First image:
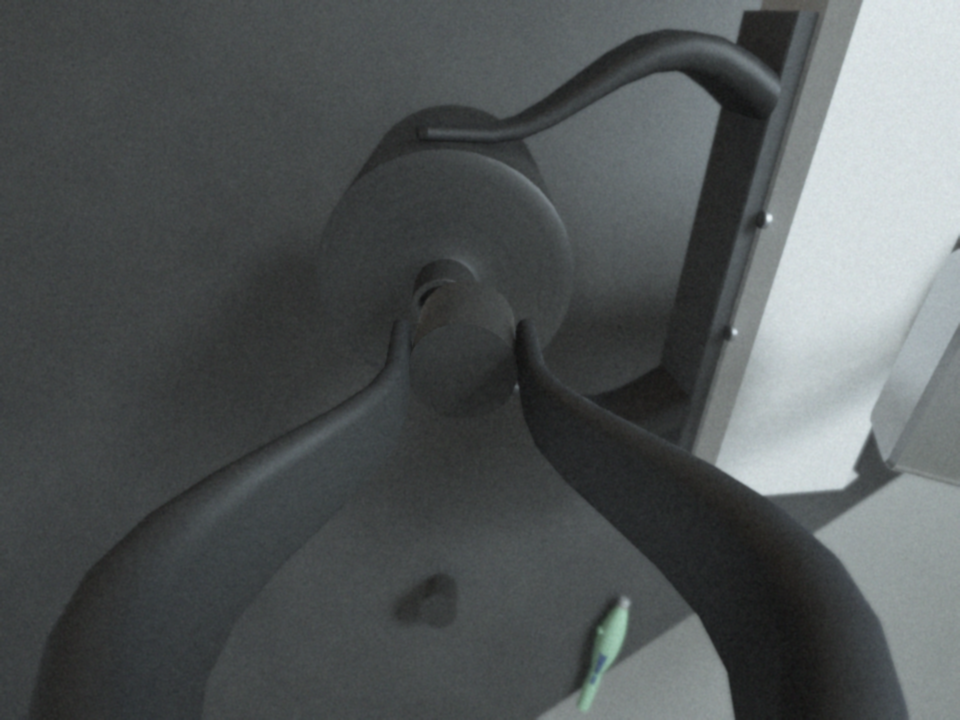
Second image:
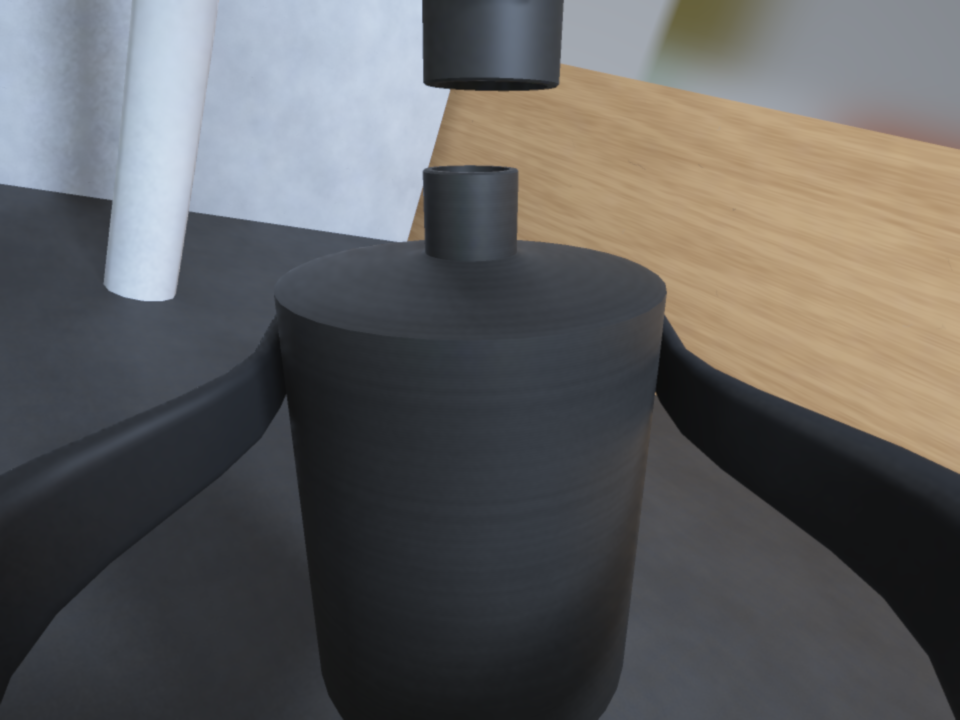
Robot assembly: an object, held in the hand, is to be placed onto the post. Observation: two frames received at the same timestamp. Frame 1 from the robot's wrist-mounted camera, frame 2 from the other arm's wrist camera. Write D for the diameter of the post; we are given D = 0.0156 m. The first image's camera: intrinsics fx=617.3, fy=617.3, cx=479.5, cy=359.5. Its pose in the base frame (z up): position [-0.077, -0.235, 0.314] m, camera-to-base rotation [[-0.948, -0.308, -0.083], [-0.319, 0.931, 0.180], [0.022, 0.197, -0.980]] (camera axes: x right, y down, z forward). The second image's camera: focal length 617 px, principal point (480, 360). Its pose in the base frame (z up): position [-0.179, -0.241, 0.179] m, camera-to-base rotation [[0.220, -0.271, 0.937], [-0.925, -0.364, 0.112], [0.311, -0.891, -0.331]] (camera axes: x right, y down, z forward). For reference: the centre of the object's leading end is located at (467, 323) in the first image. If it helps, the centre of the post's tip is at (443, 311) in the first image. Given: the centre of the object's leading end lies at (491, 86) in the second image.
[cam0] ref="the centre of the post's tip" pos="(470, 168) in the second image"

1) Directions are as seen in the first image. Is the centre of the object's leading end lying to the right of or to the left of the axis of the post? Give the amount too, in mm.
5 mm right
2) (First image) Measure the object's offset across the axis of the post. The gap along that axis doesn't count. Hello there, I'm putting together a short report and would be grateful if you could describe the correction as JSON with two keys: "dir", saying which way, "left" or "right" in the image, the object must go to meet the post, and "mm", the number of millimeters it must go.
{"dir": "left", "mm": 5}
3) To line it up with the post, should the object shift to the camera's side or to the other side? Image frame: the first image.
the other side
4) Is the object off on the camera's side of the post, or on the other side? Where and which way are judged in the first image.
the camera's side
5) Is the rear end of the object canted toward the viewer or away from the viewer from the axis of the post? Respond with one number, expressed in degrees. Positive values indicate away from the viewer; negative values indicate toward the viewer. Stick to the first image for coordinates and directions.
-0.8
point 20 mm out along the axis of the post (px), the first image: (440, 353)
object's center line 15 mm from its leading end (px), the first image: (464, 357)
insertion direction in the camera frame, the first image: [-0.02, -0.49, 0.87]
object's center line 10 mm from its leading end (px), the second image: (492, 9)
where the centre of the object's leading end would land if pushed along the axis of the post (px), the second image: (490, 171)
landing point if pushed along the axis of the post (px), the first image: (467, 300)
